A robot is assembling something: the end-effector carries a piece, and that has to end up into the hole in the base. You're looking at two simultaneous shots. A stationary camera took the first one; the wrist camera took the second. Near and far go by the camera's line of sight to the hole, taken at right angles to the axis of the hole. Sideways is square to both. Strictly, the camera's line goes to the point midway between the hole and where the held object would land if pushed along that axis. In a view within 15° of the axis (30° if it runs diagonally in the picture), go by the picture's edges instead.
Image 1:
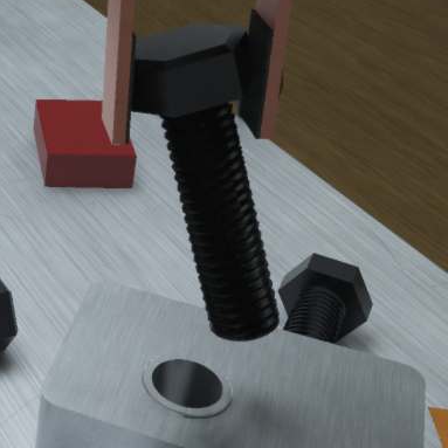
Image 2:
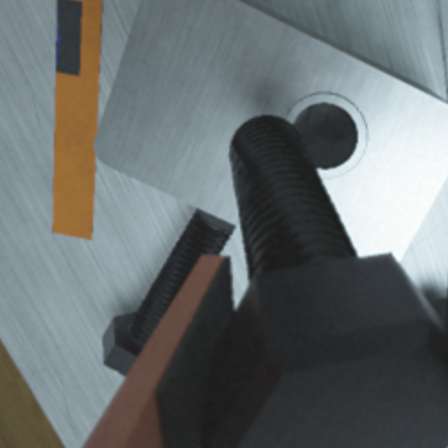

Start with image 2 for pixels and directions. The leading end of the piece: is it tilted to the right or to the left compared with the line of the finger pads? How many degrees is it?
14 deg left

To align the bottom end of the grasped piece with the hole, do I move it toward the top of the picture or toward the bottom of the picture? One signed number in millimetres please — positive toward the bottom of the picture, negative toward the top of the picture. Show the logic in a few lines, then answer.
Leading end at [266, 148], hole at [324, 136]
Gap along the axis ≈ 23.2 mm
Pushed straight in, it lands at [281, 134]
Its miss has a component of 2.4 px toward the top of the picture
Scale that way ≈ 3.25 px/mm
Offset = 2.4 / 3.25 = 0.7 mm
Answer: +0.7

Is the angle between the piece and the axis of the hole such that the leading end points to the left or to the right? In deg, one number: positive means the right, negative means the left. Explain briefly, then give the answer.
Leading end at [266, 148]
50 mm back along its center line: [300, 258]
If it were straight, that would be at [209, 206]
The difference has a component of 83.5 px to the right
At about 5.66 px/mm, that's 83.5 / 5.66 = 14.8 mm
Its tail end leans asin(14.8 / 50) = 17° that way, so its leading end points to the left
Answer: -17

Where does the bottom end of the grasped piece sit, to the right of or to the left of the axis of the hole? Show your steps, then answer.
Leading end at [266, 148], hole at [324, 136]
Gap along the axis ≈ 23.2 mm
Pushed straight in, it lands at [281, 134]
Its miss has a component of 43.4 px to the left
Scale that way ≈ 3.25 px/mm
Offset = 43.4 / 3.25 = 13.4 mm
Answer: left

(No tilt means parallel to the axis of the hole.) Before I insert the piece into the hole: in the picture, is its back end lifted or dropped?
Dropped

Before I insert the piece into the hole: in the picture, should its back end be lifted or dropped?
Lifted
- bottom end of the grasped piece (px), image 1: [245, 324]
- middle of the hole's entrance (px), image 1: [187, 383]
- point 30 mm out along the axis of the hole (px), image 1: [202, 304]
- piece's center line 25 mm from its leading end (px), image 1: [227, 247]
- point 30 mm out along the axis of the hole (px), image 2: [314, 157]
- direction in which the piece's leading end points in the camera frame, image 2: [-0.24, -0.48, 0.84]
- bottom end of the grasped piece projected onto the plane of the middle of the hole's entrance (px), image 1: [232, 385]
